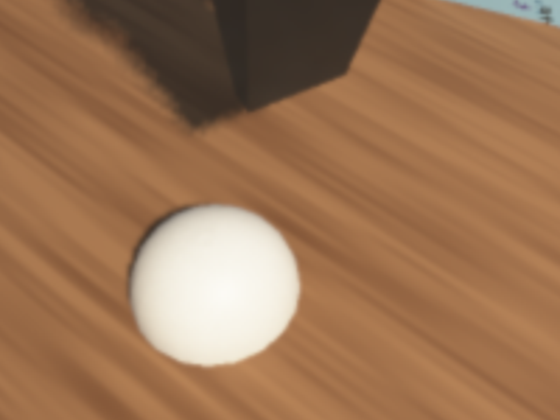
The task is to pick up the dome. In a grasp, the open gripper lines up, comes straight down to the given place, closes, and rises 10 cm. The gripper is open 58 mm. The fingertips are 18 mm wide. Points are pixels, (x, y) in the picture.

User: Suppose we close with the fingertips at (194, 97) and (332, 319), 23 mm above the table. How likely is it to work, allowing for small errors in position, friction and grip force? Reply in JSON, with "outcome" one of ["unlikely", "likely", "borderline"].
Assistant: {"outcome": "unlikely"}
